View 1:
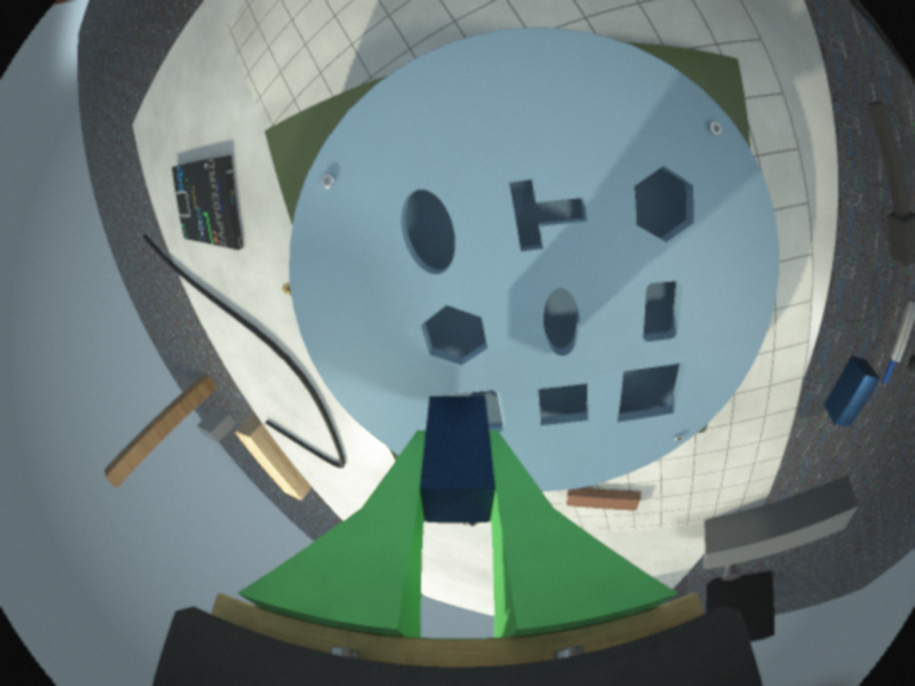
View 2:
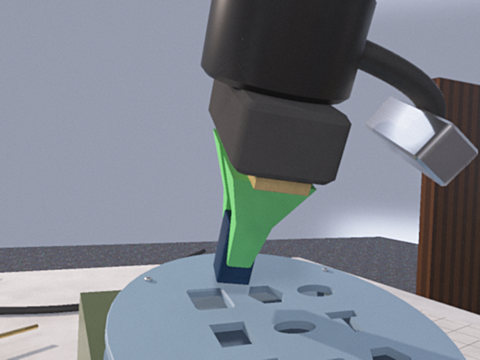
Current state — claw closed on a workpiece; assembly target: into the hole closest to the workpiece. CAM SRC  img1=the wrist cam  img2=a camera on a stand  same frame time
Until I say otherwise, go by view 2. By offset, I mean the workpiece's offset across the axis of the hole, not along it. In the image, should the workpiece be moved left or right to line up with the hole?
Left
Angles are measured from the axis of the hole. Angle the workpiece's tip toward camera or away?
toward
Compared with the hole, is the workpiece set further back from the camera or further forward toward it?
Further back
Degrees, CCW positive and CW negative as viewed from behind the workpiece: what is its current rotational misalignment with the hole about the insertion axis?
-12°
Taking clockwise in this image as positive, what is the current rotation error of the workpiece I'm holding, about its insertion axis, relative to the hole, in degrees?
+12°
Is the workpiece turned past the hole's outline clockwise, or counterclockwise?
clockwise
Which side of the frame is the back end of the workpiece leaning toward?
Right
